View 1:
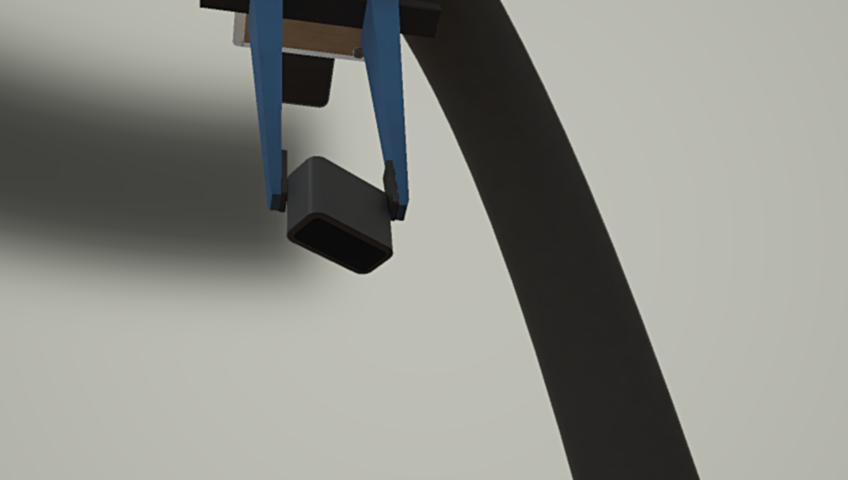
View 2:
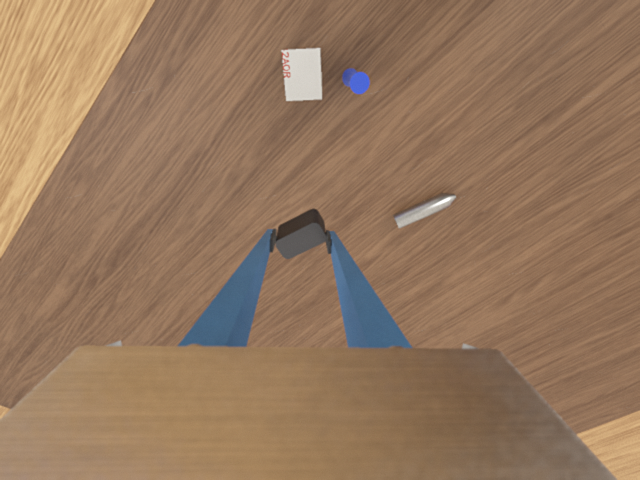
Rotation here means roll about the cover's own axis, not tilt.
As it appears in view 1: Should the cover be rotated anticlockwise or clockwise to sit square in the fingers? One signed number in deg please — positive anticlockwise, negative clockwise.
+31
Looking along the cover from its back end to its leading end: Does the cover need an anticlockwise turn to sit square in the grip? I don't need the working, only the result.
No
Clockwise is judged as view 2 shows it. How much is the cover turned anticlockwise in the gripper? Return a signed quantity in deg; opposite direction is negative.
+31
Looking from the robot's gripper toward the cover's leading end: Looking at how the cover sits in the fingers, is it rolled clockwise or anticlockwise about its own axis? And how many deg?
31° anticlockwise
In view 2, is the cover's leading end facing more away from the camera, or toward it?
Away
